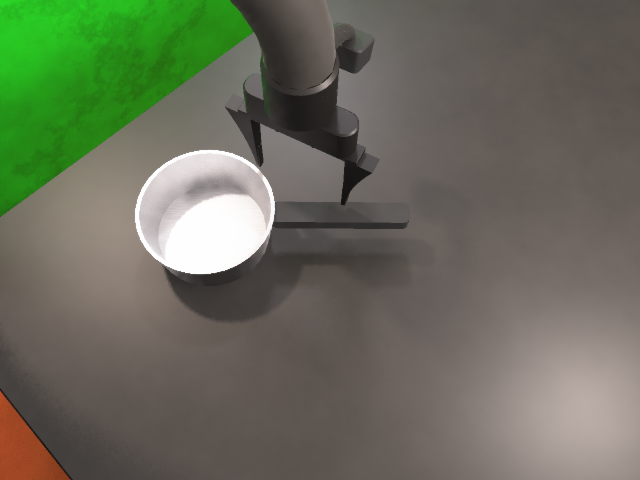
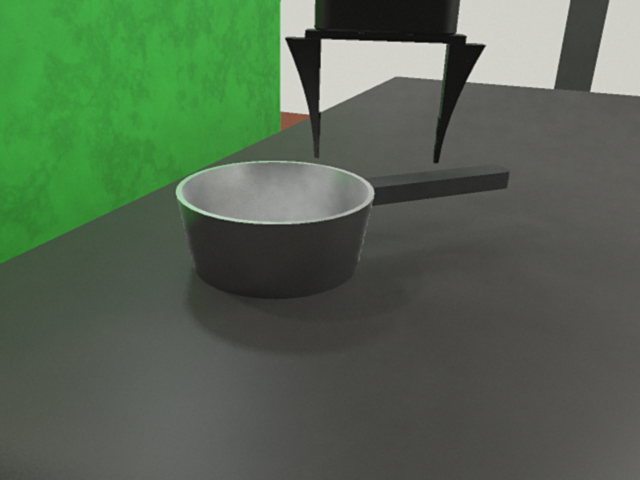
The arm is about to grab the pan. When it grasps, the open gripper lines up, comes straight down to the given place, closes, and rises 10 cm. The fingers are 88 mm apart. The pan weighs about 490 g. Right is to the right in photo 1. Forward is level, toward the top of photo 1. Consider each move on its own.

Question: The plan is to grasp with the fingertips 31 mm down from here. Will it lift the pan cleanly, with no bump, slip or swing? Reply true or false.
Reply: false

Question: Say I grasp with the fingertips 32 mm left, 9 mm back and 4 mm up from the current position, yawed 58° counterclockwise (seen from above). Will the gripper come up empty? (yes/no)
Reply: yes
